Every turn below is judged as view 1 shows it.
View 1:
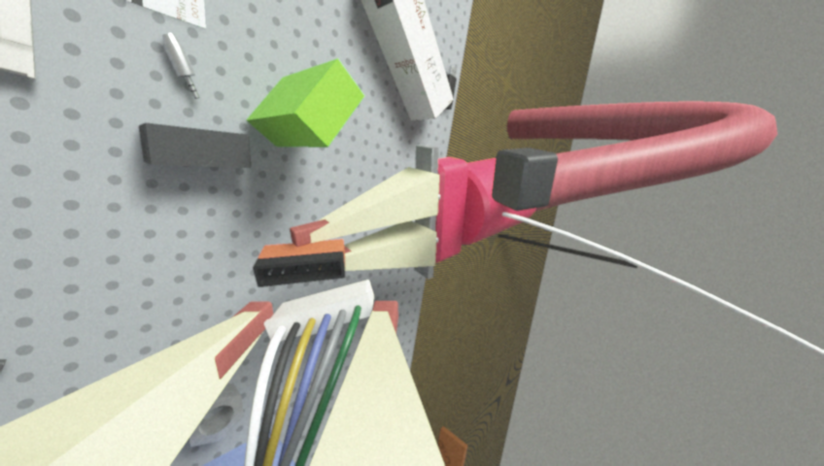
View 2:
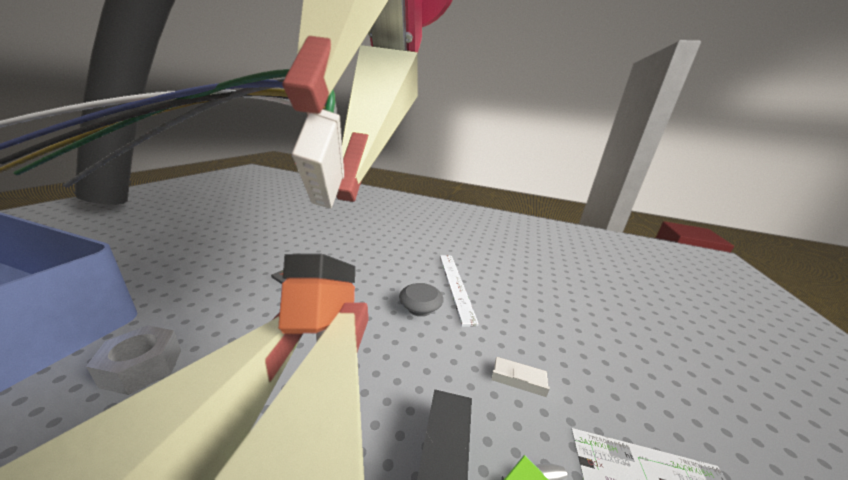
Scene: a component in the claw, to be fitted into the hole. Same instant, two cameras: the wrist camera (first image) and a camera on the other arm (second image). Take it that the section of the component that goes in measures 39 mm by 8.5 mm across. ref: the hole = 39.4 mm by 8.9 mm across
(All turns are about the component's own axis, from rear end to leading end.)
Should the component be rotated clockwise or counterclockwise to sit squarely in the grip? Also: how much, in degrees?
13 degrees clockwise
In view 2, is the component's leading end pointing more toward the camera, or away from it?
Toward
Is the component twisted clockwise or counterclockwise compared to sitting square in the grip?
Counterclockwise
